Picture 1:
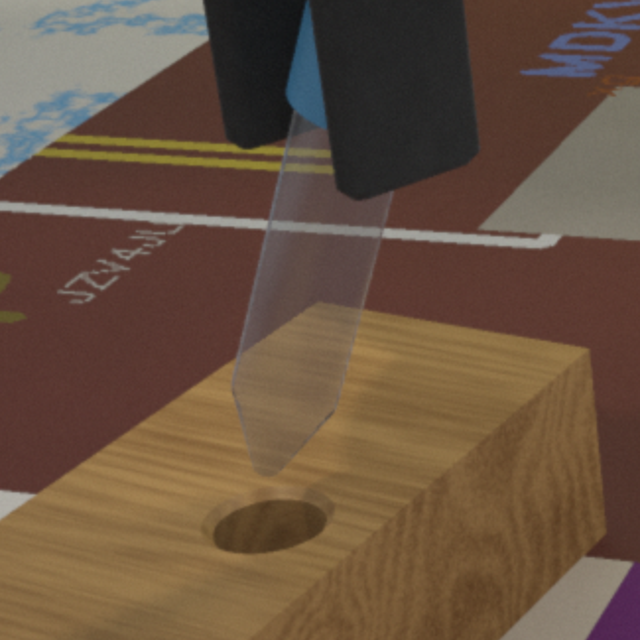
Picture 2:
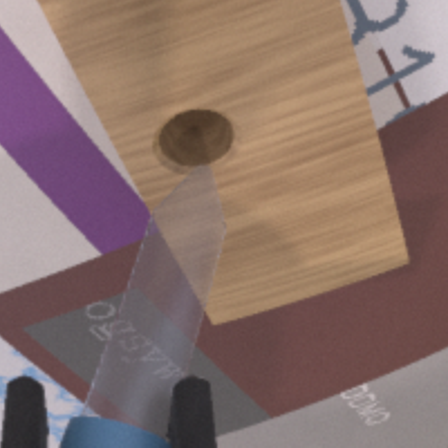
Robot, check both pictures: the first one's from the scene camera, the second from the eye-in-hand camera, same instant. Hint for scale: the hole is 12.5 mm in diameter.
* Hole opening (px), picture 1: x=268, y=519
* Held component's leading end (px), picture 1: x=266, y=468
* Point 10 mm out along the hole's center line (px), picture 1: x=254, y=439
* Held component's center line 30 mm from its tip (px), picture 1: x=322, y=238
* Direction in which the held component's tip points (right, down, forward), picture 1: [-0.30, 0.81, 0.51]
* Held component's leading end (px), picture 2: x=204, y=170
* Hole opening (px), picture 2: x=197, y=143
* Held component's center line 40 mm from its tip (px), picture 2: x=132, y=399
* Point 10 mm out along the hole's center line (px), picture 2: x=203, y=184
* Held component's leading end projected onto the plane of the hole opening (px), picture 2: x=200, y=147
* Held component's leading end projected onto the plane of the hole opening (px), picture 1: x=273, y=513

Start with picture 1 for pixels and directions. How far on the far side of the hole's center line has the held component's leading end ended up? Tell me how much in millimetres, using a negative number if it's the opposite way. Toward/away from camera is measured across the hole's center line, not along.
1.1

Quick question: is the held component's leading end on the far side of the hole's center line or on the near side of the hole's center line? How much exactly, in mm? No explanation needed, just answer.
Far side, 1.1 mm

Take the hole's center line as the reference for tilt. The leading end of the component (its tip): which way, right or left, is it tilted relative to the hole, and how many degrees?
Left, 18°

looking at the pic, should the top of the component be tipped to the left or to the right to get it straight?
left

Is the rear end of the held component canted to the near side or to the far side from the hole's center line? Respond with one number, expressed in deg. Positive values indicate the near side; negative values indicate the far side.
11

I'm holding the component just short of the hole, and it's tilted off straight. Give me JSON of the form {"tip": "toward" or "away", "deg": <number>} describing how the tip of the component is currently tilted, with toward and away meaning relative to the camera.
{"tip": "away", "deg": 11}

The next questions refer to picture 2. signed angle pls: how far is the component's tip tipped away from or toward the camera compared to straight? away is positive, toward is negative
-9°

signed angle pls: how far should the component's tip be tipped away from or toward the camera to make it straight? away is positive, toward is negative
+9°
